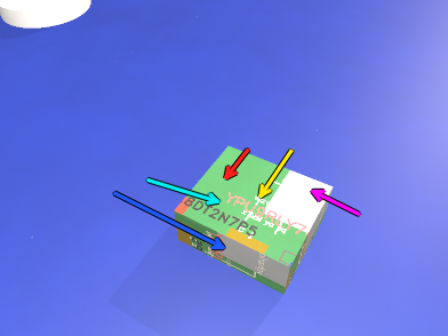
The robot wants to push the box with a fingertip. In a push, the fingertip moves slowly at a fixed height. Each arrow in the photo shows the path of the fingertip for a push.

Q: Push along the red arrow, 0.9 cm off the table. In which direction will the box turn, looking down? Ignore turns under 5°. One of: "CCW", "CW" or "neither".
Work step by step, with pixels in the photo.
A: The push goes from [247, 150] to [226, 177].
In the photo, it goes mostly down.
The center of mass is at [253, 213]. Projected to the push's height, it's at [253, 218].
The push's line passes left of the center of mass.
Pushing down, left of the center of mass, turns it counterclockwise.
Answer: CCW
